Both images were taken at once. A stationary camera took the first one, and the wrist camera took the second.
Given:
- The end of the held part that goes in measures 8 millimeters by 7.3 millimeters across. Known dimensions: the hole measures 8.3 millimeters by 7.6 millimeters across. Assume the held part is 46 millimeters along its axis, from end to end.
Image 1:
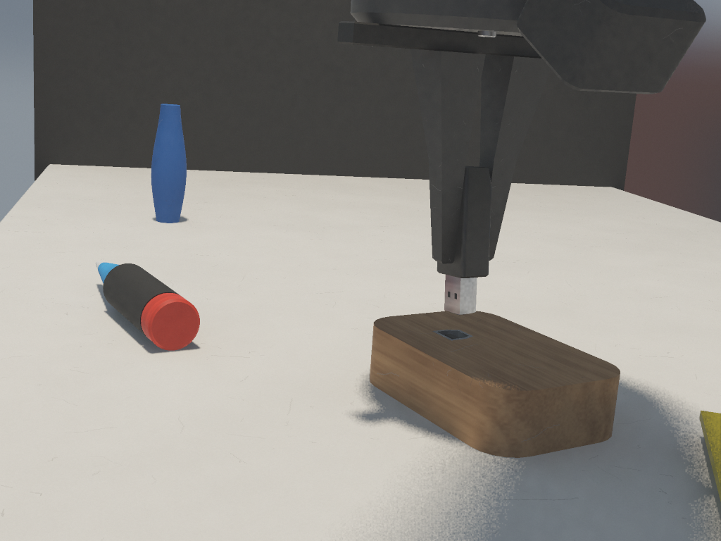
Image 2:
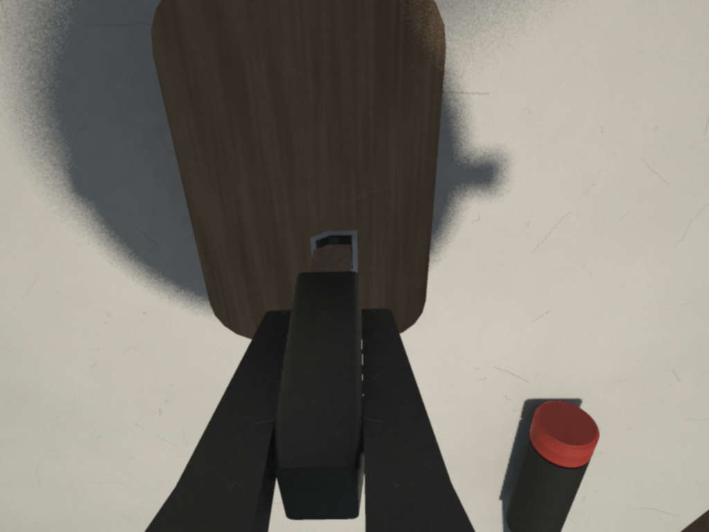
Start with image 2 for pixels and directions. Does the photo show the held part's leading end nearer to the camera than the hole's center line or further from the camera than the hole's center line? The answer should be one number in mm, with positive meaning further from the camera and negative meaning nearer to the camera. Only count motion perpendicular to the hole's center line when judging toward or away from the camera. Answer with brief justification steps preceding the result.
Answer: Image 2: leading end at (332, 261), hole at (334, 252)
Image 1: leading end at (461, 312), hole at (453, 334)
Let g be the gap along the axis, d the offset away from image 2's camera, and s the offset to the right in image 2
s ≈ -0.2 mm
In image 2 it looks 1.7 mm out along the axis: 0.5 g + 0.86 d = 1.7
In image 1 it looks 7.2 mm out along the axis: 0.96 g + 0.24 d - 0.14 s = 7.2
Solving: g = 8.2 mm, d = -2.8 mm
Answer: -2.8
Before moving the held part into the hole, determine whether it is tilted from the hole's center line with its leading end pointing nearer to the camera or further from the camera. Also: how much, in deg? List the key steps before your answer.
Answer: If it were straight, the held part would be seen about 31° from end-on
It's seen about 37° from end-on
Its rear end leans 37 - 31 = 6° further from the camera, so its leading end points nearer to the camera
Answer: Nearer, 6 degrees
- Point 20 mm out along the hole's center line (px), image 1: (459, 273)
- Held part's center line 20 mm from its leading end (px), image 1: (463, 249)
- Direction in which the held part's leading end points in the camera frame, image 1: [-0.02, 0.99, 0.15]
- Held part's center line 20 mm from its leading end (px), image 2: (328, 335)
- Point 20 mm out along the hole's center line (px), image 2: (329, 309)
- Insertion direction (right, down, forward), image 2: [0.00, -0.53, 0.85]
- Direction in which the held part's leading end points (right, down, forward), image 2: [0.00, -0.60, 0.80]
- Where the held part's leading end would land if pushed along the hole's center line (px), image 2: (334, 241)
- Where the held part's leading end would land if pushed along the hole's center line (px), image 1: (458, 336)
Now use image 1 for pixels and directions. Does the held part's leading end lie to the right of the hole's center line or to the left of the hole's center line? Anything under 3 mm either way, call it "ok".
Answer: ok
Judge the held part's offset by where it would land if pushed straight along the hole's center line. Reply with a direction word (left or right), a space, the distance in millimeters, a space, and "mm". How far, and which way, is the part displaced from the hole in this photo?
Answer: right 1.6 mm
